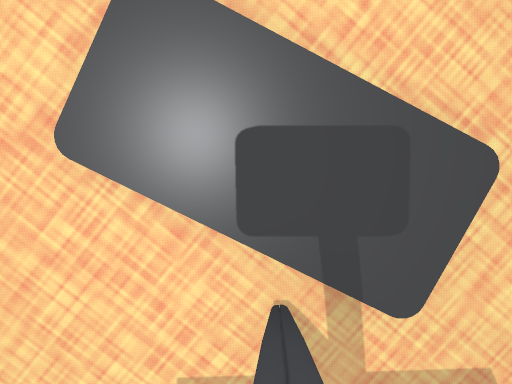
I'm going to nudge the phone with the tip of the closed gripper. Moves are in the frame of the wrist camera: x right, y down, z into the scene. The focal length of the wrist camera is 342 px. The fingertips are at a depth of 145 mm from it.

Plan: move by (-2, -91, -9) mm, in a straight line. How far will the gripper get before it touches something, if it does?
About 19 mm

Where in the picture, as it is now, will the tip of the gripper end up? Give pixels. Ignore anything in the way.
(276, 86)
